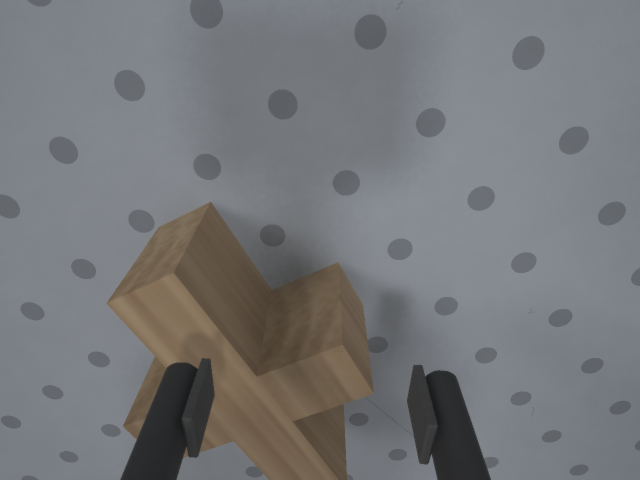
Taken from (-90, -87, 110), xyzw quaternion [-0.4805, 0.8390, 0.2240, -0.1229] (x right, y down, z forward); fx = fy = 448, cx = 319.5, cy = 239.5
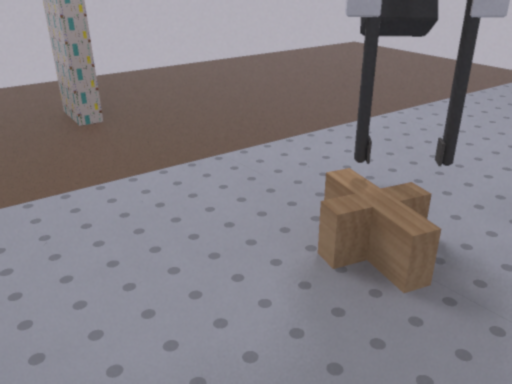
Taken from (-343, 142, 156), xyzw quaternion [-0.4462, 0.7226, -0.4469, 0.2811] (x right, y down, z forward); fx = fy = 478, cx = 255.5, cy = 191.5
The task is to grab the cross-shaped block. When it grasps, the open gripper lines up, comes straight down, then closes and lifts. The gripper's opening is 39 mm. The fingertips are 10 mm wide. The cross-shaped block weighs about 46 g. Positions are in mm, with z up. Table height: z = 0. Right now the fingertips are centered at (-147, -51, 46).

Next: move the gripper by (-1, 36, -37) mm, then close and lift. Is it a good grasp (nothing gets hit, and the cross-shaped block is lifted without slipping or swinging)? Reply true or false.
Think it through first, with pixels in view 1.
Open fingertips: (142, 327) and (276, 331)
Their height above the table: 9 mm
Way in: a finger hits the cross-shaped block at (267, 387).
Answer: false

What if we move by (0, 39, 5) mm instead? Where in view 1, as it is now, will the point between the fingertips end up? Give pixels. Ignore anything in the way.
(152, 465)
